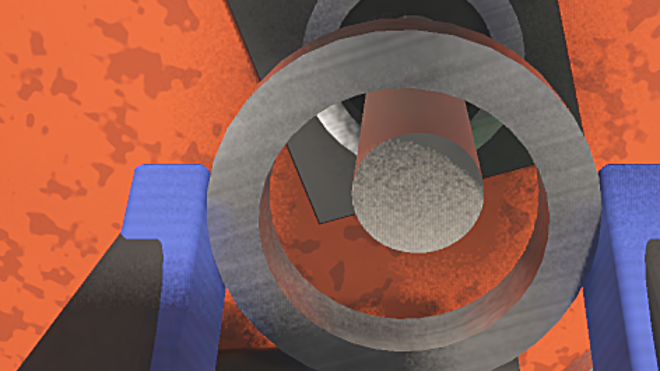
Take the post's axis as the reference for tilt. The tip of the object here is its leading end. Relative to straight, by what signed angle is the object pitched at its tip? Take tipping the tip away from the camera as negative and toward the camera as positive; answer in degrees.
-3°

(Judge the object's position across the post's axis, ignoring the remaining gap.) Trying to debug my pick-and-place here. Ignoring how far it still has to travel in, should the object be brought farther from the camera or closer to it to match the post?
Farther

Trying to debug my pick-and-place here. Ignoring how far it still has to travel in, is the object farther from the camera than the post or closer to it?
Closer

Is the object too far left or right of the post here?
left

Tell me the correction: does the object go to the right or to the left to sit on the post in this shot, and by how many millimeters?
To the right, 1.3 millimeters
